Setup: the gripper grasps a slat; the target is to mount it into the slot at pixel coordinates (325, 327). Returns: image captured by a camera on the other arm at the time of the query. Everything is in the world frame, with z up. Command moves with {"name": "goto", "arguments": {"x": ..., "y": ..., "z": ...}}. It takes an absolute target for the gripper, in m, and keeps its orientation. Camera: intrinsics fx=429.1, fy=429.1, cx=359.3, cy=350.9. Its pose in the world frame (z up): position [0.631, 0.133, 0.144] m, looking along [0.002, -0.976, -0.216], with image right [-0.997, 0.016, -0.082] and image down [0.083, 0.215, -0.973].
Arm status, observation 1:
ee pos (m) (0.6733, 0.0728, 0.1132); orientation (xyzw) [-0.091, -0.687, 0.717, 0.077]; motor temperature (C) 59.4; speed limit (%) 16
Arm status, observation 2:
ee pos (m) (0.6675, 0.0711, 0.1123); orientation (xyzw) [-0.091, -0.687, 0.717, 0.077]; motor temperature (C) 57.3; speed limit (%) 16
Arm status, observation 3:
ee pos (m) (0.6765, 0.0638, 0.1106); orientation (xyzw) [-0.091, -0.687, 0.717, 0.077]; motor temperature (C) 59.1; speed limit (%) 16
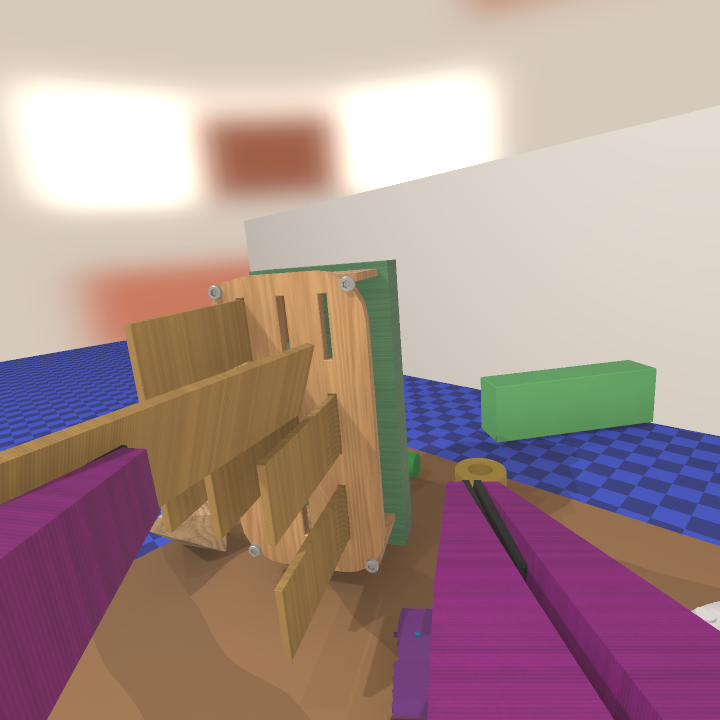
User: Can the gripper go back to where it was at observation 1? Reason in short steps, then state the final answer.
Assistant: Now at (0.6765, 0.0638, 0.1106)
Move by (-0.0032, 0.0090, 0.0026)
x: 0.6765 - 0.0032 = 0.6733
y: 0.0638 + 0.0090 = 0.0728
z: 0.1106 + 0.0026 = 0.1132
Final answer: {"name": "goto", "arguments": {"x": 0.6733, "y": 0.0728, "z": 0.1132}}
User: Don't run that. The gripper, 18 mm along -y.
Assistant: {"name": "goto", "arguments": {"x": 0.6765, "y": 0.0458, "z": 0.1106}}
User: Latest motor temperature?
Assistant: 59.1 C
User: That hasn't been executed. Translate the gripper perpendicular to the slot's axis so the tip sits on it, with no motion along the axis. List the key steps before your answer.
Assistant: Now at (0.6765, 0.0638, 0.1106)
Move by (0.0007, -0.0002, 0.0125)
x: 0.6765 + 0.0007 = 0.6772
y: 0.0638 - 0.0002 = 0.0636
z: 0.1106 + 0.0125 = 0.1231
Final answer: {"name": "goto", "arguments": {"x": 0.6772, "y": 0.0636, "z": 0.1231}}
